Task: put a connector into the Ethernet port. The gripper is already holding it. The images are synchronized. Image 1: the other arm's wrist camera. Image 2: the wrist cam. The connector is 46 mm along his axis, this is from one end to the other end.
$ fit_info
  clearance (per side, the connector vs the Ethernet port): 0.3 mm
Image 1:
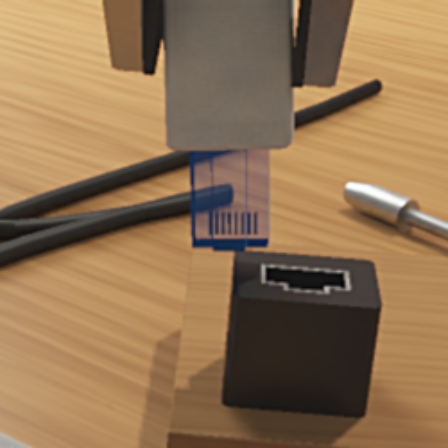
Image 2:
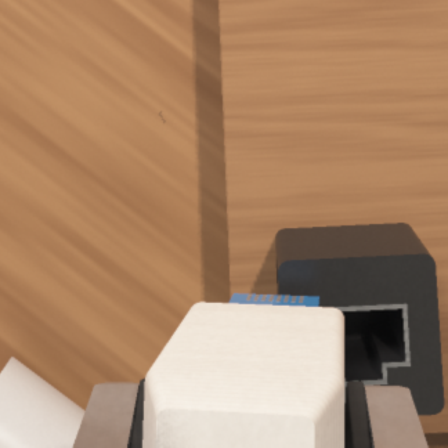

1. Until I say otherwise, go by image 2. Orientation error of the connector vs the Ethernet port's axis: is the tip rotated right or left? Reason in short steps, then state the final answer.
Tip at [276, 320]
30 mm back along its center line: [253, 399]
If it were straight, that would be at [283, 425]
The difference has a component of 25.2 px left
At about 9.88 px/mm, that's 25.2 / 9.88 = 2.6 mm
Its rear end leans asin(2.6 / 30) = 5° that way, so its tip points right
Final answer: right
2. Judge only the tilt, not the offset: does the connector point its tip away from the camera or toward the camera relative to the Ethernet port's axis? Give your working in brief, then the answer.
Tip at [276, 320]
30 mm back along its center line: [253, 399]
If it were straight, that would be at [283, 425]
The difference has a component of 30.7 px toward the camera
At about 10.33 px/mm, that's 30.7 / 10.33 = 3.0 mm
Its rear end leans asin(3.0 / 30) = 6° that way, so its tip points away from the camera
Final answer: away
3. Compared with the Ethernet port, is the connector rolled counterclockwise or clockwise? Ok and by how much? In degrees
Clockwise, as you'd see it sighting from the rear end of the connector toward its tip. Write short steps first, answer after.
Across its tip, its midline runs from [233, 318] to [319, 322]
Matched to the Ethernet port, that would run from [233, 321] to [319, 319]
So it's rolled about 3° clockwise
Final answer: clockwise, 3°
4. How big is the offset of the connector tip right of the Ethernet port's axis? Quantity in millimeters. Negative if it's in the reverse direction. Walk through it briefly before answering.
Tip at [276, 320], Ethernet port at [360, 337]
Gap along the axis ≈ 3.2 mm
Pushed straight in, it lands at [275, 312]
Its miss has a component of 78.5 px left
Scale that way ≈ 7.23 px/mm
Offset = 78.5 / 7.23 = 10.9 mm
Final answer: -10.9
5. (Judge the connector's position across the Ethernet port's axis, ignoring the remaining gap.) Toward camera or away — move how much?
5.6 mm away from the camera.
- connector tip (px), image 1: [231, 243]
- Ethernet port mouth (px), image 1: [305, 277]
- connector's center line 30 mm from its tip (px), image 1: [229, 38]
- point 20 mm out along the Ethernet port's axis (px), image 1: [321, 146]
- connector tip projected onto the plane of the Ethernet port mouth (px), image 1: [229, 263]
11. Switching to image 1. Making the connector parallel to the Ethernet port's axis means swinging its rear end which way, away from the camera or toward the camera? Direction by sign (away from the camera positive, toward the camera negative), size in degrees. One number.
-5
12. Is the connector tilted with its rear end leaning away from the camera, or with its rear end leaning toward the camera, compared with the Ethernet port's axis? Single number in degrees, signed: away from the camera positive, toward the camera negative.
5
